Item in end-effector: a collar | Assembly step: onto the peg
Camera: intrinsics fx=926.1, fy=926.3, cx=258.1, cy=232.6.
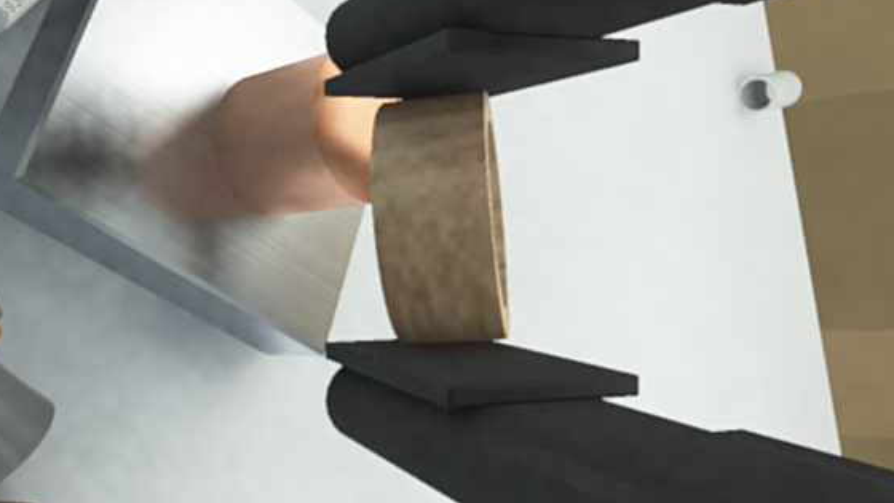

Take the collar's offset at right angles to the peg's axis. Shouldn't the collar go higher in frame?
Yes
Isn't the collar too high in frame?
No
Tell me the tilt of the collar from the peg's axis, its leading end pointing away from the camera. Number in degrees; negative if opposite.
-30
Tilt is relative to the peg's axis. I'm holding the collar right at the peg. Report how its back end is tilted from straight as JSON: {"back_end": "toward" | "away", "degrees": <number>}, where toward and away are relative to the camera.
{"back_end": "away", "degrees": 30}
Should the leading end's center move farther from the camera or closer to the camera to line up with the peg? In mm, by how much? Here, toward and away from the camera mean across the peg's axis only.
9 mm farther
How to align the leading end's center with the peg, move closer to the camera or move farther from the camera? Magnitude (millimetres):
9 mm farther
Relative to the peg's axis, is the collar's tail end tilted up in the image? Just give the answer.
no
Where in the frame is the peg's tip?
(368, 123)
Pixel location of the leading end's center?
(394, 223)
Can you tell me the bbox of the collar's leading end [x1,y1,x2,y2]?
[369, 103, 413, 344]
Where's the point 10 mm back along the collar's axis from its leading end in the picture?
(470, 216)
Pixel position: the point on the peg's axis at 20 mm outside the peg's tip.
(484, 99)
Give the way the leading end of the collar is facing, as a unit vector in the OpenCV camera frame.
[-0.95, 0.08, 0.30]
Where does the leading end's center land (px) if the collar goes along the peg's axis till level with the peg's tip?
(342, 228)
